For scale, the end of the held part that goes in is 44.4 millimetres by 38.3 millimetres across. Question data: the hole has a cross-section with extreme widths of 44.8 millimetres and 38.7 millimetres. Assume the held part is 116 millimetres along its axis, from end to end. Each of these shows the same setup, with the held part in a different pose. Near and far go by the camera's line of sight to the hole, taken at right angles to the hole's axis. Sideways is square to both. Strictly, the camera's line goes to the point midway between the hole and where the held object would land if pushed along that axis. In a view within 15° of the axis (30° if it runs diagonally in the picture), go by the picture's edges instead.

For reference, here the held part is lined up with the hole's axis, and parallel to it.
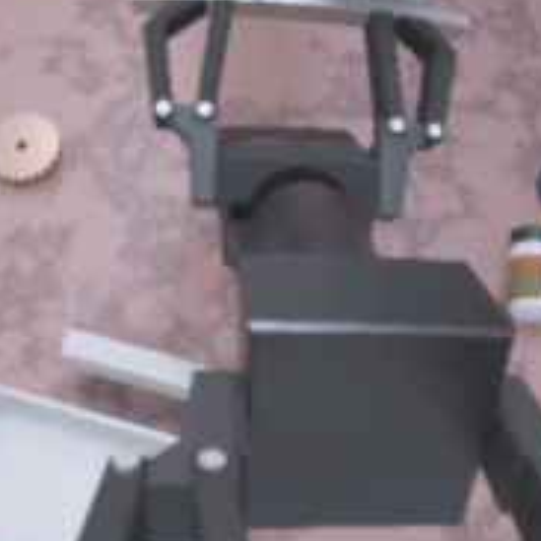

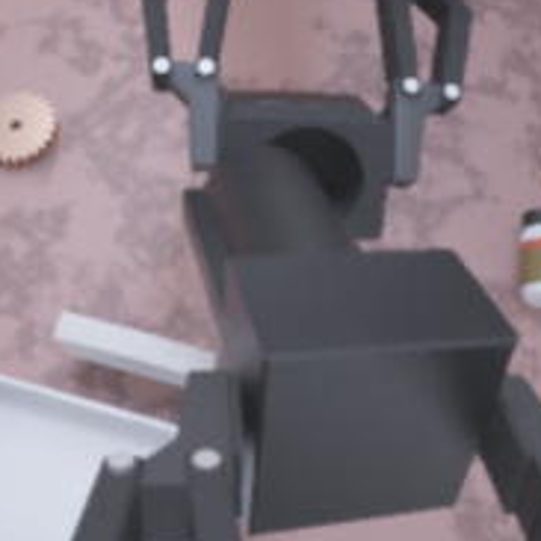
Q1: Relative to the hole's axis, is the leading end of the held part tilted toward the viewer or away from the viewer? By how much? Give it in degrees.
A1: toward, 11°

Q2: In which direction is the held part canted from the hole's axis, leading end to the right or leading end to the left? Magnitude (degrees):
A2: left, 6°

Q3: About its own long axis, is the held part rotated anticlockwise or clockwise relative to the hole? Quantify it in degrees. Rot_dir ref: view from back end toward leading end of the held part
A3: 0°

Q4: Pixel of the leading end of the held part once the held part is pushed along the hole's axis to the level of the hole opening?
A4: (255, 189)

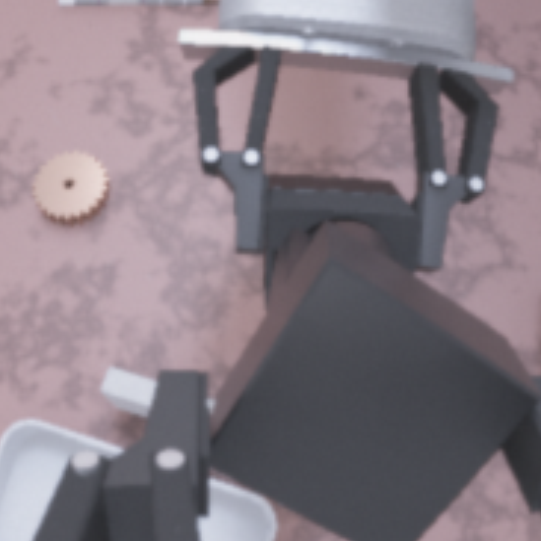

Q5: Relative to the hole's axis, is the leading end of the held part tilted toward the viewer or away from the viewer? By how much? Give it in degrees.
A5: away, 6°

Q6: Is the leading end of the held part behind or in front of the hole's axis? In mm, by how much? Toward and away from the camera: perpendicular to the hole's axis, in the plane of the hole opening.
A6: in front, 2.2 mm

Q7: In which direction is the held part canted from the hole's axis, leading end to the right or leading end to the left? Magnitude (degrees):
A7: right, 3°

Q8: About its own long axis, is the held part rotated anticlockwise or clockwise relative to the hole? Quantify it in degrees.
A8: clockwise, 28°

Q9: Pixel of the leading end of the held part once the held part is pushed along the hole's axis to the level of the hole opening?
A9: (342, 260)

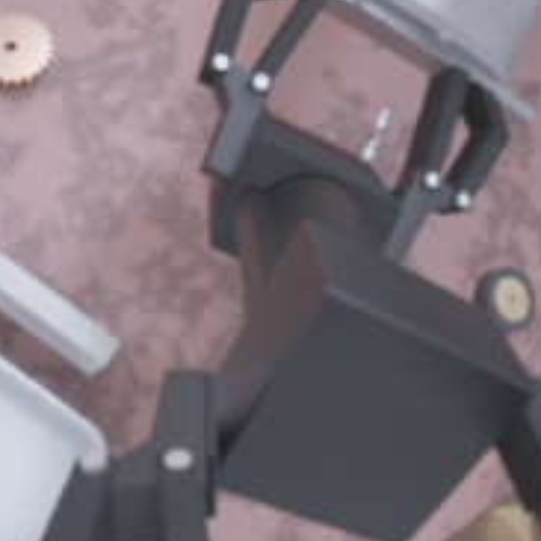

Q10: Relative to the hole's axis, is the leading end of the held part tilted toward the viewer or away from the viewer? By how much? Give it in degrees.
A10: toward, 1°

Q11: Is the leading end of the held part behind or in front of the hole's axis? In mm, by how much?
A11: 0.0 mm

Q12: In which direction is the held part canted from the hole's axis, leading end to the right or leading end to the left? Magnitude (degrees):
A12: 0°

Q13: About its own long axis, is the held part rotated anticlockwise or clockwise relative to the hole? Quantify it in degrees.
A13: 0°

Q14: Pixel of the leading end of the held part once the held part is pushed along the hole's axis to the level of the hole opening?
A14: (306, 226)

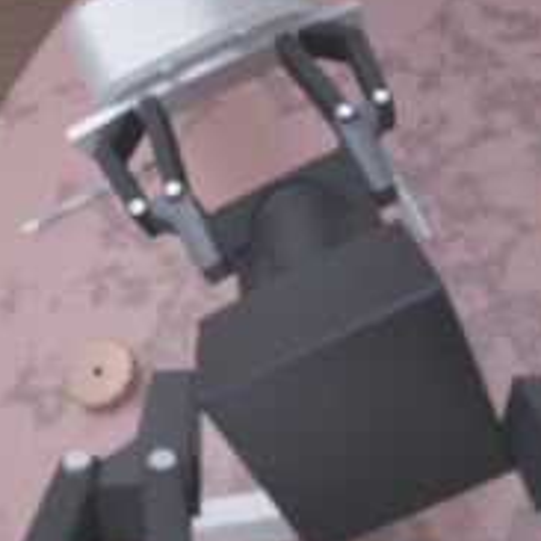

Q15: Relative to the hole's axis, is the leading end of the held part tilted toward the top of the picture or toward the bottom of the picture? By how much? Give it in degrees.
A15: up, 21°

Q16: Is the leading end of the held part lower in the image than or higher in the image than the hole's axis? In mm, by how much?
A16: 0.0 mm

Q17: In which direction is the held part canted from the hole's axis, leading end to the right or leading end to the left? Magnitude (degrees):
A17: left, 3°

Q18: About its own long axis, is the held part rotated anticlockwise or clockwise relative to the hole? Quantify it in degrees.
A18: anticlockwise, 2°

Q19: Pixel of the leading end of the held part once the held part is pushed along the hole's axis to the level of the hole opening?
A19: (303, 232)

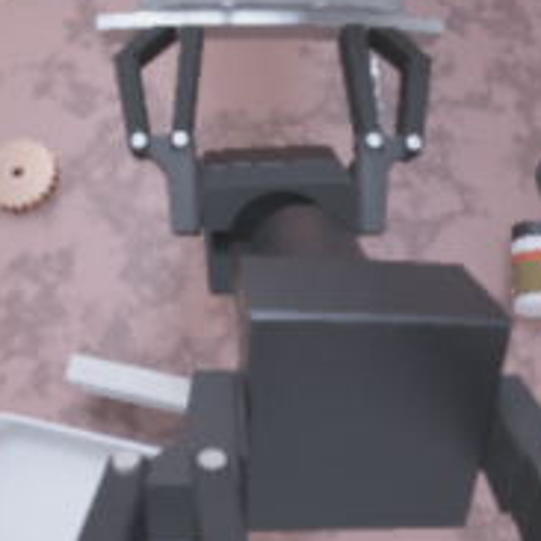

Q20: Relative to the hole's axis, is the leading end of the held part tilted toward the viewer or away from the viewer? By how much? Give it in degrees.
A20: away, 5°

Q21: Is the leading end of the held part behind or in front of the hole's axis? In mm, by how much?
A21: behind, 2.4 mm

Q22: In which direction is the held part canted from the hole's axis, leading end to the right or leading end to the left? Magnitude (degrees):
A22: left, 2°

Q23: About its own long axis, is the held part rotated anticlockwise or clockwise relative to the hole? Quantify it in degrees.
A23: clockwise, 4°

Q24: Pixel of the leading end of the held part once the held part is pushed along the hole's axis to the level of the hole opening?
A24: (298, 241)
